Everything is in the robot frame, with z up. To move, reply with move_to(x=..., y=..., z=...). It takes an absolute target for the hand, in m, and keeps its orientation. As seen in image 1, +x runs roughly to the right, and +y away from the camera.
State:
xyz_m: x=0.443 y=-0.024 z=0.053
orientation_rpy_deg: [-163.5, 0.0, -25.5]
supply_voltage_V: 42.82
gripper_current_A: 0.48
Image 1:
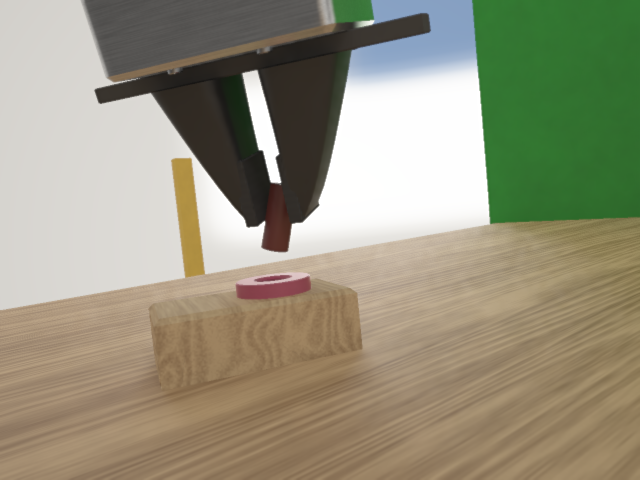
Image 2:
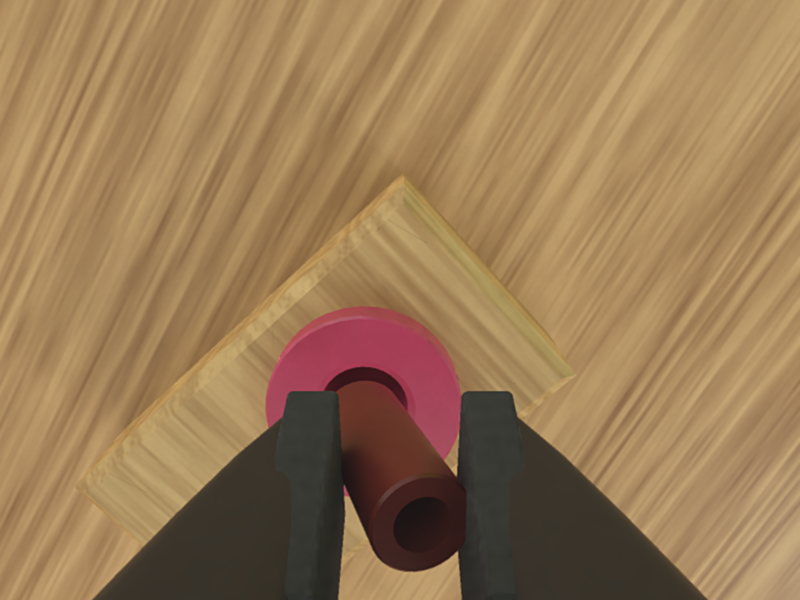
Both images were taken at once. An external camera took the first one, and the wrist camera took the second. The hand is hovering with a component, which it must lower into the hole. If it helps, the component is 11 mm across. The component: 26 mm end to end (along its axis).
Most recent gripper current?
0.48 A

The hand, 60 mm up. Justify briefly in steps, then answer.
Now at x=0.443 y=-0.024 z=0.053
Move by x=0.000 y=0.000 z=0.060
x: 0.443 + 0.000 = 0.443
y: -0.024 + 0.000 = -0.024
z: 0.053 + 0.060 = 0.113
=> move_to(x=0.443, y=-0.024, z=0.113)
